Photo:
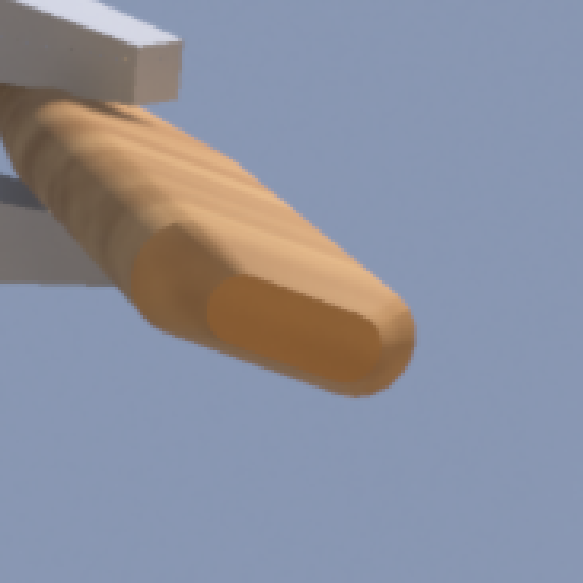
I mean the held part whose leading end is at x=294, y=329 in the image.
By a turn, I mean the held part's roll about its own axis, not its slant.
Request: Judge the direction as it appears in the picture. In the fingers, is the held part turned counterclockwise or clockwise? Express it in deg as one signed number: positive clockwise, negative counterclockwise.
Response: +18
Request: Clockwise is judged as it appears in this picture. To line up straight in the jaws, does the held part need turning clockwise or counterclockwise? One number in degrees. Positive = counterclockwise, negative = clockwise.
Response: +18
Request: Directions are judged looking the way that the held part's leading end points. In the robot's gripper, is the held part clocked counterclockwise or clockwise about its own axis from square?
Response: counterclockwise
